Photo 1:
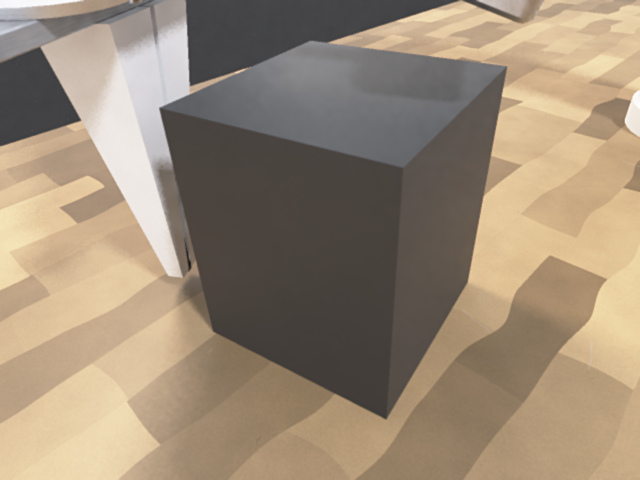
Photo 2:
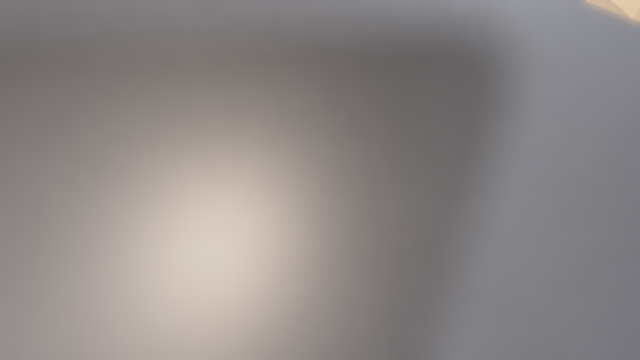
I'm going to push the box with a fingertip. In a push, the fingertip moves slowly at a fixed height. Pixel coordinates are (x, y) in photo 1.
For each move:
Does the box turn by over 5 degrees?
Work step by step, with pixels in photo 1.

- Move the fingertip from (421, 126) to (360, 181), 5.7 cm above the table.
Center of mass: (345, 212)
The line of the push goes through the center of mass.
That leaves almost no lever to turn it.
Answer: No
